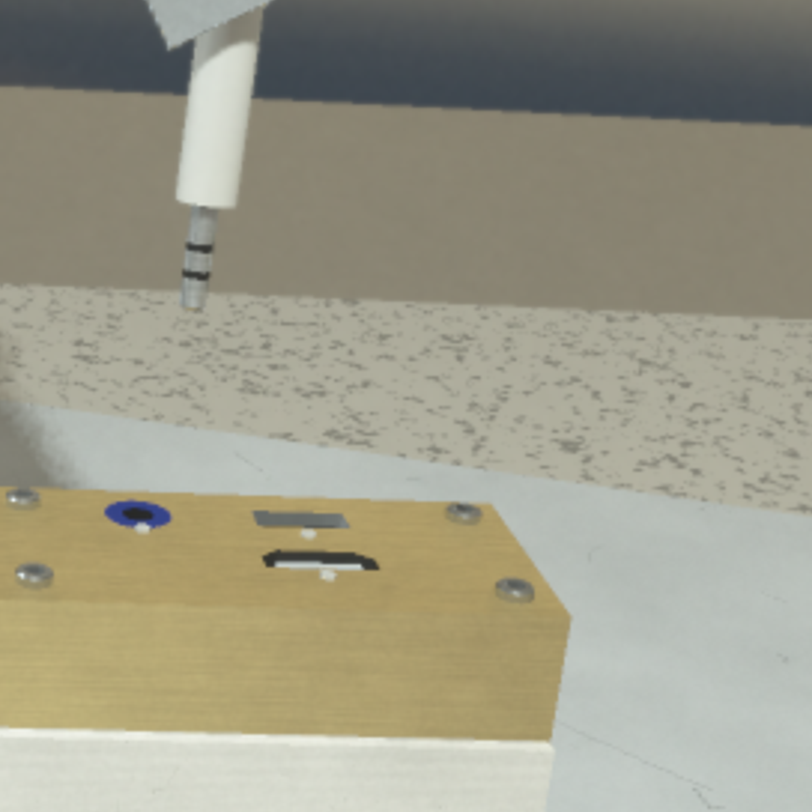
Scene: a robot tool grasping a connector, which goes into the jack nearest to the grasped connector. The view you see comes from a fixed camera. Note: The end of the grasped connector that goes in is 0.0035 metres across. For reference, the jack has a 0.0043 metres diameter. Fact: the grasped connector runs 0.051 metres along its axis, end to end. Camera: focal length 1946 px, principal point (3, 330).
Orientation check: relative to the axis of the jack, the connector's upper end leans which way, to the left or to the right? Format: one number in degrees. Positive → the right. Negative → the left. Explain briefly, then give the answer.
Bottom at (191, 308)
30 mm back along its center line: (222, 75)
If it were straight, that would be at (213, 77)
The difference has a component of 9.6 px to the right
At about 8.11 px/mm, that's 9.6 / 8.11 = 1.2 mm
Its upper end leans asin(1.2 / 30) = 2° that way, so its bottom points to the left
So: 2
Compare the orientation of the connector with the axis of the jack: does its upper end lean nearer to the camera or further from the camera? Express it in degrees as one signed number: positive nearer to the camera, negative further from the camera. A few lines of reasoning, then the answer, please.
If it were straight, the connector would be seen about 73° from end-on
It's seen about 78° from end-on
Its upper end leans 78 - 73 = 5° further from the camera, so its bottom points nearer to the camera
So: -5
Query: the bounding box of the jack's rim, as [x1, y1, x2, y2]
[122, 508, 154, 521]
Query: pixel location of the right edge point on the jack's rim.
(154, 516)
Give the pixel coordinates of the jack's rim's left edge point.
(122, 512)
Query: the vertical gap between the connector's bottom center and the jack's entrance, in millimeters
29.4
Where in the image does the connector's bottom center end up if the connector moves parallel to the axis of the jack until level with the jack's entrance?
(172, 518)
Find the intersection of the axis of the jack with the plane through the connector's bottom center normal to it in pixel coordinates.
(156, 305)
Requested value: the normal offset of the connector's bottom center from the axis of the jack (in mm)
4.5
